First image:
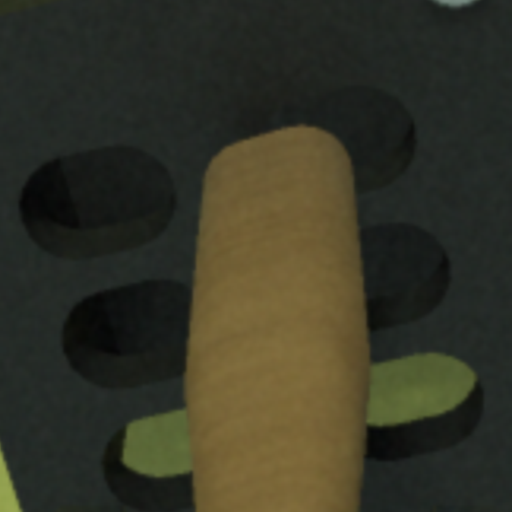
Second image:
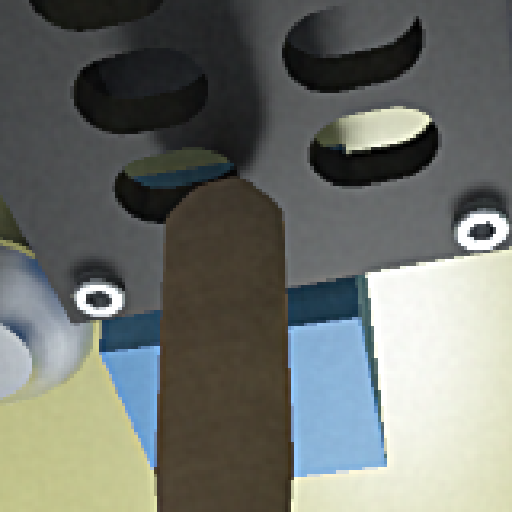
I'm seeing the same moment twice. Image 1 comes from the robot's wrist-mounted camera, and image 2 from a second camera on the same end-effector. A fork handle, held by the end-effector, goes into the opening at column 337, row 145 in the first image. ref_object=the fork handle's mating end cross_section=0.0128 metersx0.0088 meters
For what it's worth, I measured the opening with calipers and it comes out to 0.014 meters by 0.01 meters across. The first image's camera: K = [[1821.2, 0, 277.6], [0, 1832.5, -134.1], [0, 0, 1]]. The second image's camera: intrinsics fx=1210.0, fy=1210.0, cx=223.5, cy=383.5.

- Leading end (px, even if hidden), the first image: (277, 161)
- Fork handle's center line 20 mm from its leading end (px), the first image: (277, 272)
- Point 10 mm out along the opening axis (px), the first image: (340, 195)
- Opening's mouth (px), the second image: (176, 187)
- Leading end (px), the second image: (224, 198)
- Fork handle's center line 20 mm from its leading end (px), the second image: (224, 340)
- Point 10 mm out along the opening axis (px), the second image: (174, 253)
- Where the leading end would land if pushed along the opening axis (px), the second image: (224, 183)
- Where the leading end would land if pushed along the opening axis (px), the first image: (277, 150)
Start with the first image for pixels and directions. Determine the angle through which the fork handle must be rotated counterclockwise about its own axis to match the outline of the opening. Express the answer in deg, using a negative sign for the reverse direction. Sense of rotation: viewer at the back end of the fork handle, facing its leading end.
-3
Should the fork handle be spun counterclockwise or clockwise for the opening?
Clockwise
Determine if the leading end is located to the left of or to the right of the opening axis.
Left
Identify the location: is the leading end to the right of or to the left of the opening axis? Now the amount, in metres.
0.0052 m left
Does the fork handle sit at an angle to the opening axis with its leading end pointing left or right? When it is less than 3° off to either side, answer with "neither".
neither
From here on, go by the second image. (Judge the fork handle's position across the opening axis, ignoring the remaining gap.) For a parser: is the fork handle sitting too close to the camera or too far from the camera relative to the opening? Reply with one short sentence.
It is too close to the camera.
